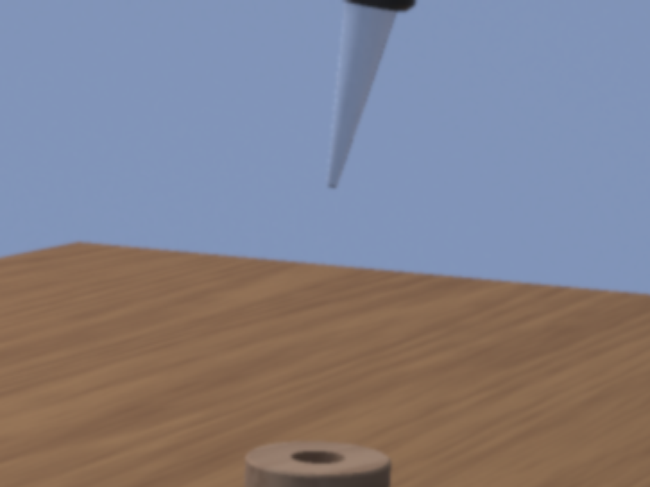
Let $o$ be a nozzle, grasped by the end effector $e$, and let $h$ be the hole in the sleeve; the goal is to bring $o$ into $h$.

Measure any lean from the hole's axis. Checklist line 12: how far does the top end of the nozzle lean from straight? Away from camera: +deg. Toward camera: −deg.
-4°
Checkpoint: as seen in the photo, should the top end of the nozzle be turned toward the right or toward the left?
left
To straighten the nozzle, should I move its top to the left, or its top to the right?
Top to the left
